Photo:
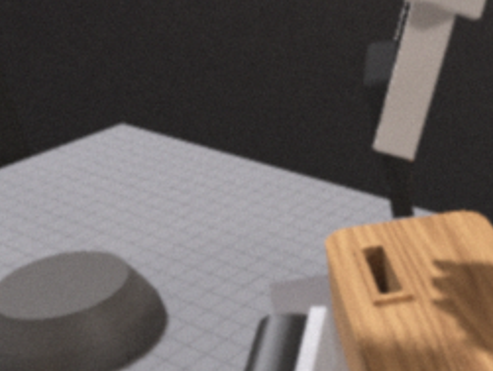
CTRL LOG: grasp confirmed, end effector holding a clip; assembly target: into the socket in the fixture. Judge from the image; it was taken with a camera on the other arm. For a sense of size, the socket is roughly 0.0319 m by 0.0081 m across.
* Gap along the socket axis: 25.2 mm
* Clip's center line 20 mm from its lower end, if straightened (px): (401, 141)
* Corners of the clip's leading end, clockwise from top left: (393, 178), (413, 176), (414, 217), (392, 219)
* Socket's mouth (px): (381, 268)

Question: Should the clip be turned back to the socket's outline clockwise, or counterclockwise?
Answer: counterclockwise
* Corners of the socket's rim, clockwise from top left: (360, 248), (382, 244), (403, 291), (379, 295)
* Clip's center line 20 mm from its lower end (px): (394, 143)
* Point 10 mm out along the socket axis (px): (379, 244)

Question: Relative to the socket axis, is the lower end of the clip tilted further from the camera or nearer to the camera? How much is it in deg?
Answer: 3° further

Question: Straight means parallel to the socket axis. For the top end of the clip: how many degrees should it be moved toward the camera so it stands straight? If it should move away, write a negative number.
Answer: -3°
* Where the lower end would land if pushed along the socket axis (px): (406, 260)

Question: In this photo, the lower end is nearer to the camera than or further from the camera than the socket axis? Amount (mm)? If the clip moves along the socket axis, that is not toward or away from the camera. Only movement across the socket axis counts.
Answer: 4.9 mm further

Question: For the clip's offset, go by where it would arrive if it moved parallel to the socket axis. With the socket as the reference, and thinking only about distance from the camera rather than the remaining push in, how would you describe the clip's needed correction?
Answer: Closer to the camera
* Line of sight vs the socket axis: 58°
